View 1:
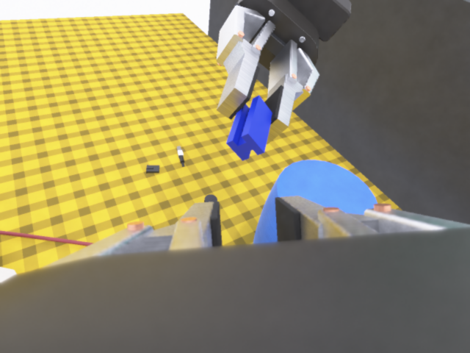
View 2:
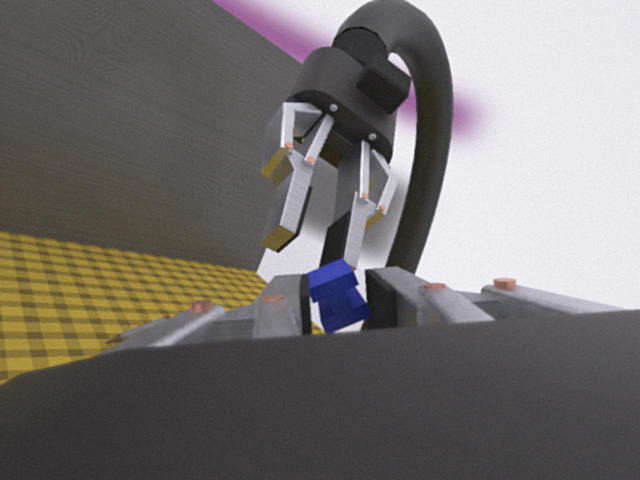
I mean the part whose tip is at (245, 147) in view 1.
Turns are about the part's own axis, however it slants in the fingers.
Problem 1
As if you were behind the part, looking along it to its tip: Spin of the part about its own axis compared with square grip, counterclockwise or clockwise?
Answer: Counterclockwise

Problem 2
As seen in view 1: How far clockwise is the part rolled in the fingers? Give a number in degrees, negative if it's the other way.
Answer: 18

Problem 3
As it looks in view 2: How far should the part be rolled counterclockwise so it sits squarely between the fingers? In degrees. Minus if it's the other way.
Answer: -18
